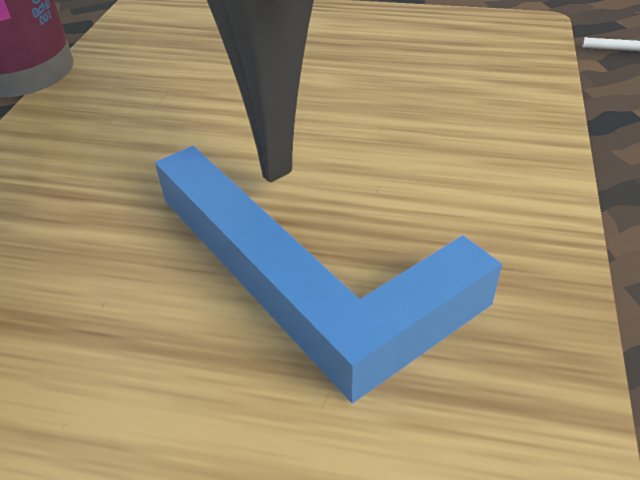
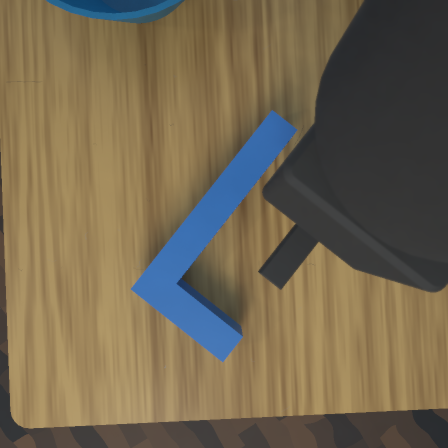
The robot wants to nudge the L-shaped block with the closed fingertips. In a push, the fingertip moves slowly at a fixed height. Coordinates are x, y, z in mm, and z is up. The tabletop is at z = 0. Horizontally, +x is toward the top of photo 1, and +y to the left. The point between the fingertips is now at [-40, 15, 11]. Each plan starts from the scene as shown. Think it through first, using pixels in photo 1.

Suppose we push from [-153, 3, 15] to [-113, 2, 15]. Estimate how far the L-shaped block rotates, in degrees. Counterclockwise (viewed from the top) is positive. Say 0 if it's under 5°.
Center of mass: [304, 268]
Path: [296, 377] to [303, 287]
The line of the push goes through the center of mass.
The fingertip meets that side 50° from head-on, so it slides along it, and the force ends up right of the center of mass.
That turns it counterclockwise.
Answer: 10

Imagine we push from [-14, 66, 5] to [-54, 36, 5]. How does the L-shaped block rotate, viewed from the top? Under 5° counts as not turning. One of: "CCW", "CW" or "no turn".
Center of mass: [304, 268]
Path: [178, 156] to [230, 206]
The line of the push goes through the center of mass.
That leaves almost no lever to turn it.
Answer: no turn

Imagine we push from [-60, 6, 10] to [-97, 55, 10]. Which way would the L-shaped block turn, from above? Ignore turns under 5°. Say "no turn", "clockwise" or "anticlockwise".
Center of mass: [304, 268]
Path: [295, 206] to [172, 270]
Looking along the push, its line passes 34 mm right of the center of mass.
Pushing on the right turns it counterclockwise.
Answer: anticlockwise

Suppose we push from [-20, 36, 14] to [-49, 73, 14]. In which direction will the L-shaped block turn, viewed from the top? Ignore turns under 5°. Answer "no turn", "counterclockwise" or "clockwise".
Center of mass: [304, 268]
Path: [236, 146] to [147, 186]
Looking along the push, its line passes 84 mm right of the center of mass.
Pushing on the right turns it counterclockwise.
Answer: counterclockwise
